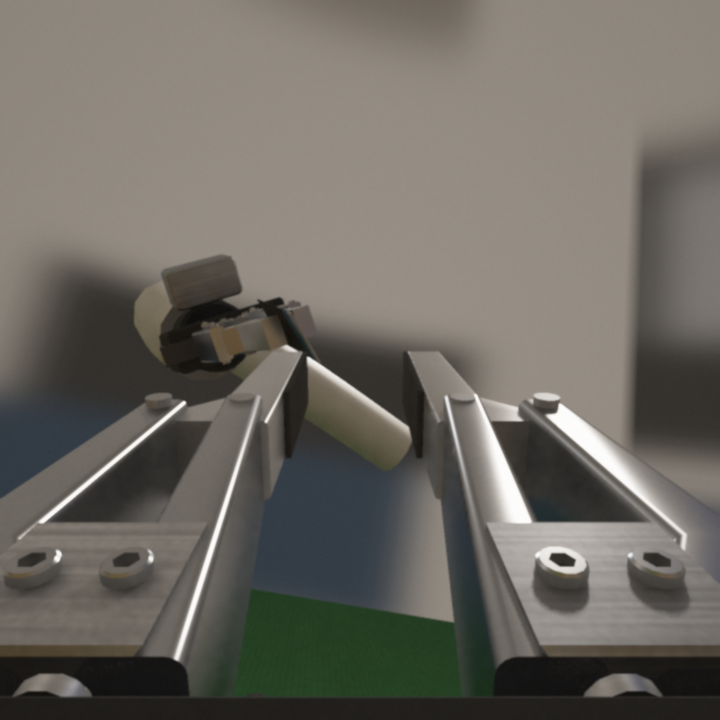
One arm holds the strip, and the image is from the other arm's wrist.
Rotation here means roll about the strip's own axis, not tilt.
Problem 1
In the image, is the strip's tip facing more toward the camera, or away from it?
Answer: Toward
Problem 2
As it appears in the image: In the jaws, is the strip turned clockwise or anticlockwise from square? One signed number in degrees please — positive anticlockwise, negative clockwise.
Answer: +17
